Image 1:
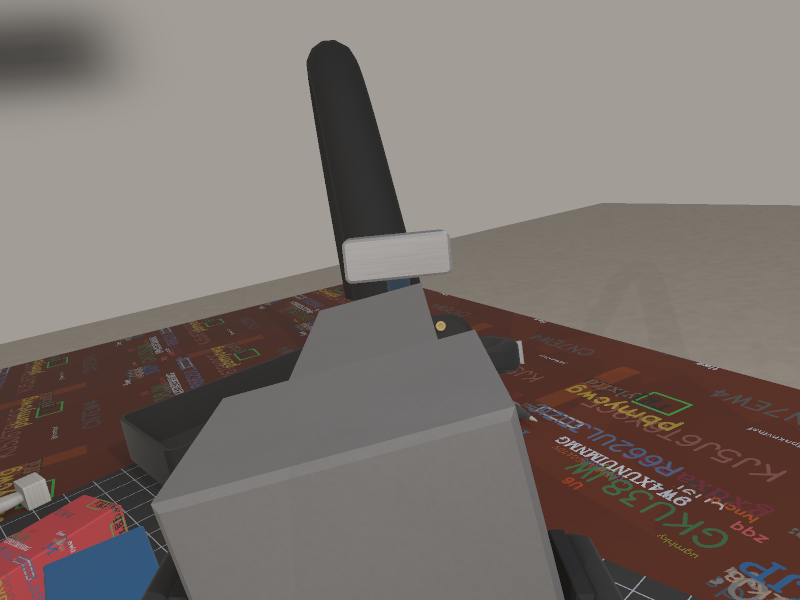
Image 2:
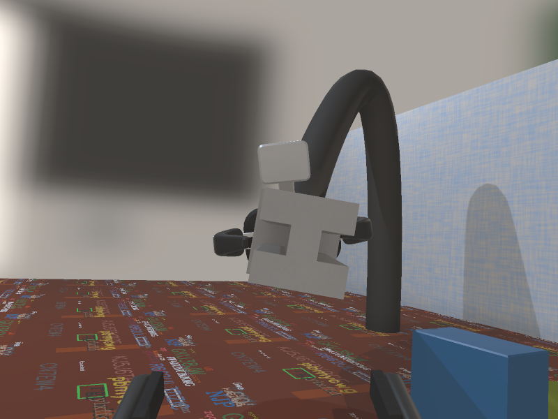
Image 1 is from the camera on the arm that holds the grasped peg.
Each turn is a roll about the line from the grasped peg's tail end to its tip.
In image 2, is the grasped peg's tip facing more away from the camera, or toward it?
Toward
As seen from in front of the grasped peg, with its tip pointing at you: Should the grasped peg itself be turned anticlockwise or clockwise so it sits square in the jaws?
Anticlockwise
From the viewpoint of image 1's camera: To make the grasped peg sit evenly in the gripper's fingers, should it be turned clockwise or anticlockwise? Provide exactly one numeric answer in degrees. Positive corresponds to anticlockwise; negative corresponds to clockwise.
-16
